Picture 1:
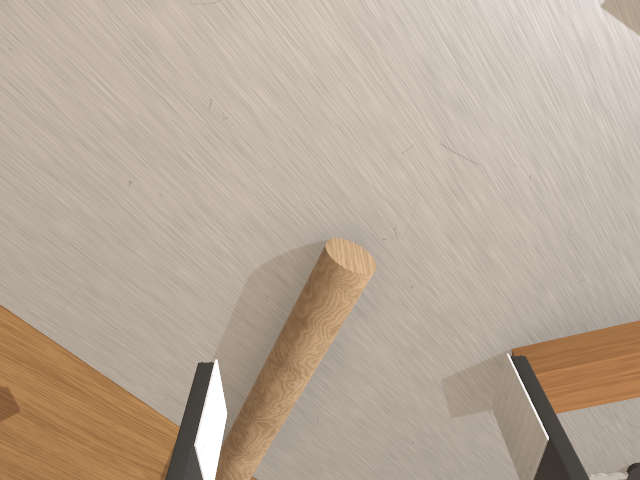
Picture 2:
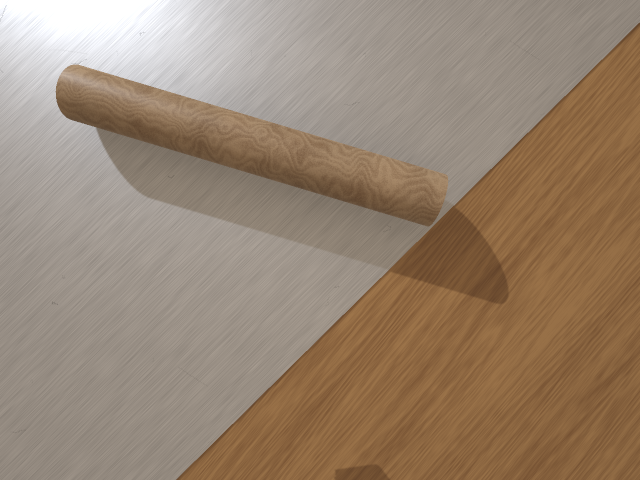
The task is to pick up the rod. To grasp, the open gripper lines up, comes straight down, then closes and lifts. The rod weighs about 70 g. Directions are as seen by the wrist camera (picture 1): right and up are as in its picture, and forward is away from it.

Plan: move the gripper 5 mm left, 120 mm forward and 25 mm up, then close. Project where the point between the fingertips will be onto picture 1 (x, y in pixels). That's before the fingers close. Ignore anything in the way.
(330, 267)

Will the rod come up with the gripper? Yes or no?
Yes
